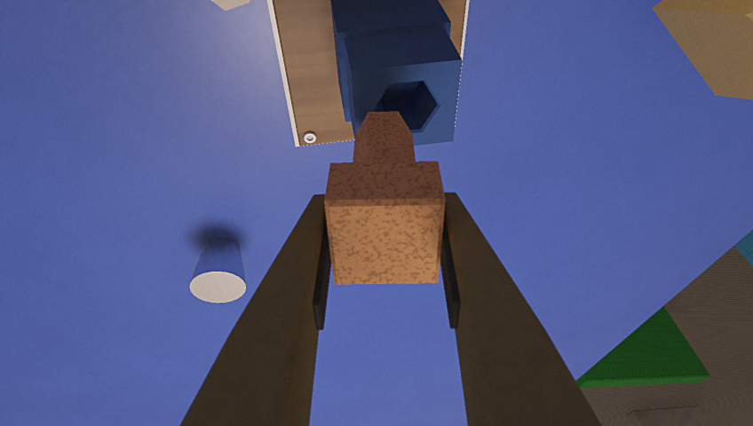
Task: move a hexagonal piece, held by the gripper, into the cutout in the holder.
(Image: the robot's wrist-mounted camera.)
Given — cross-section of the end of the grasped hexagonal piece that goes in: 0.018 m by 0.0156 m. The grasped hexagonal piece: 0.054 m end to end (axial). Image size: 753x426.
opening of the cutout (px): (406, 109)
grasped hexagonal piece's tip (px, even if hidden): (383, 133)
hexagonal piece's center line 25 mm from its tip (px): (384, 176)
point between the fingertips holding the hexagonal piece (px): (384, 203)
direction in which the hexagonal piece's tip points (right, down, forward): [0.00, -0.61, 0.79]
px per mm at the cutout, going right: 3.2
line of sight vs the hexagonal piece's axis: 28°
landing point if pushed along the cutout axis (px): (380, 122)

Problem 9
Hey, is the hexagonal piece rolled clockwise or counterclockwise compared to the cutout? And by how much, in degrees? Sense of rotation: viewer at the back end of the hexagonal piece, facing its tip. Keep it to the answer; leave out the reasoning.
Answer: clockwise, 1°

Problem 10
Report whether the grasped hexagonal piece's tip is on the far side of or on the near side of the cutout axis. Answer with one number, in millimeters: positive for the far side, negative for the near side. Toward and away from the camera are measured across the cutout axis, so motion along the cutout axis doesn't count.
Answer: 2

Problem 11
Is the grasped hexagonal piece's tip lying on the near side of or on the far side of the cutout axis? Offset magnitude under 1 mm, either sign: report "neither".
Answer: far side

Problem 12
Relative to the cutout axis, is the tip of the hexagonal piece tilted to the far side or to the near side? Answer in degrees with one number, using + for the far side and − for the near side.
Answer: 11

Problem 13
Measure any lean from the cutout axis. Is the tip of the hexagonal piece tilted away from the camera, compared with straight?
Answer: Yes

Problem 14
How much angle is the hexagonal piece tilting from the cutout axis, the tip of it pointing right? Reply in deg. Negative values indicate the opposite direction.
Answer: 6

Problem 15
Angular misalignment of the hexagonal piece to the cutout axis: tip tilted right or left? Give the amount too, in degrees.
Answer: right, 6°

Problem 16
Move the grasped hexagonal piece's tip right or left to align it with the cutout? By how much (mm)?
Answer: right, 9 mm

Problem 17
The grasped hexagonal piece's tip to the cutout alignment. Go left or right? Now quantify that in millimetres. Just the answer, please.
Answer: right, 9 mm
